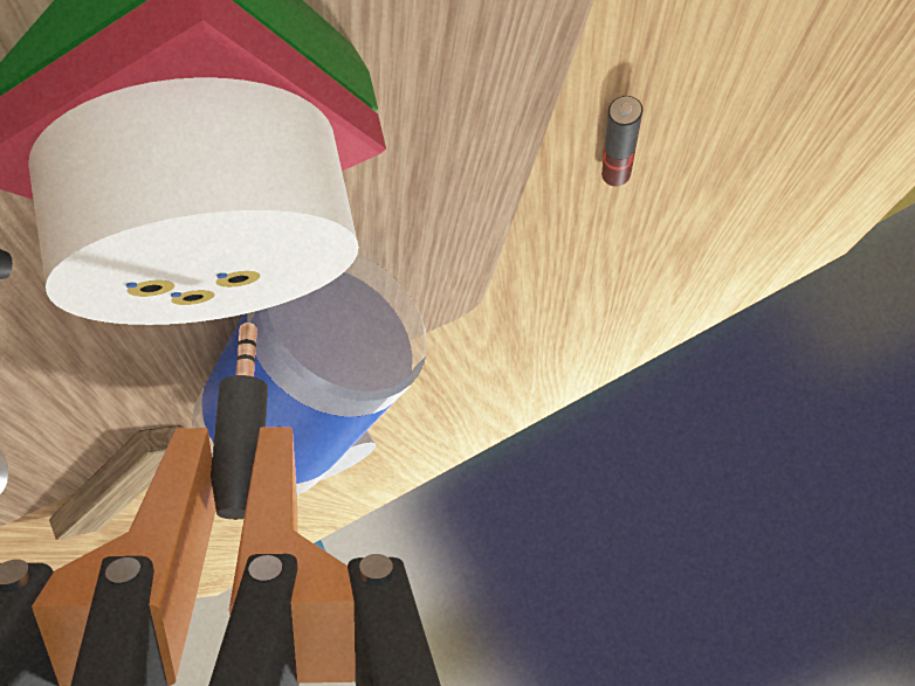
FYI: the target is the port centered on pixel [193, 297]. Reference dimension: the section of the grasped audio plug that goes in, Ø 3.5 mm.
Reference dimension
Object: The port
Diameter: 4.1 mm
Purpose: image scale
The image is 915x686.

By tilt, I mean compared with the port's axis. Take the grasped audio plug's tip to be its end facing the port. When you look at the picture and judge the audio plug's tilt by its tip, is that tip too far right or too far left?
The tip is too far right.
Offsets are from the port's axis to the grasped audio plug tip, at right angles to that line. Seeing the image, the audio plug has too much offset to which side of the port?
The right
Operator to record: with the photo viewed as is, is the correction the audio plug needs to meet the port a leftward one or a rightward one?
Leftward
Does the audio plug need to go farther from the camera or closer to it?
Closer to the camera, by 2.3 mm.
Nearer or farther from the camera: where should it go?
nearer
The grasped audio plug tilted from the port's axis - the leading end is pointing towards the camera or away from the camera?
away
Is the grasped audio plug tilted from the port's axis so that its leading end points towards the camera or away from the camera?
away
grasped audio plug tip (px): [248, 326]
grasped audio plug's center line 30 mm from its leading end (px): [237, 463]
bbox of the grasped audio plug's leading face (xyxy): [242, 322, 254, 329]
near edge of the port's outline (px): [192, 294]
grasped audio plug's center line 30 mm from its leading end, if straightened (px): [276, 471]
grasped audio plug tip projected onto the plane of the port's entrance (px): [242, 293]
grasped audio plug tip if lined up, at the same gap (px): [199, 331]
